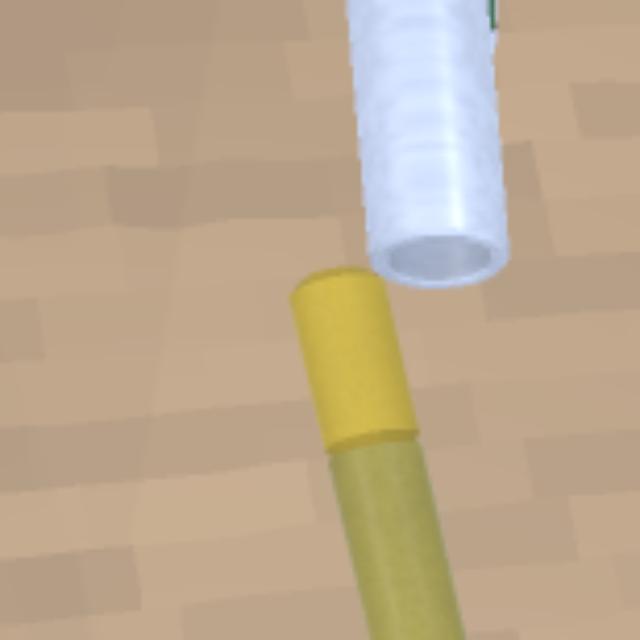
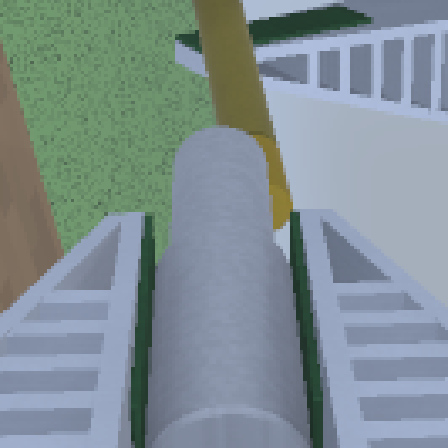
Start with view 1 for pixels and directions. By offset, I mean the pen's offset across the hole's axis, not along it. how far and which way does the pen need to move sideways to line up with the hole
8.9 mm right

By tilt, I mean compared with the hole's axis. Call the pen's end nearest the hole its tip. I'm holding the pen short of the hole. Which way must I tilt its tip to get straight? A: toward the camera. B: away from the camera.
B

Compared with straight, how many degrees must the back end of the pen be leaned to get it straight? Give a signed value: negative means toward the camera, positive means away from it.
-5.0°

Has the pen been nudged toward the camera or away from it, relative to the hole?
Toward it

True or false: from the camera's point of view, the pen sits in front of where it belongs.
True

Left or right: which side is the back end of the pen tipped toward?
Right
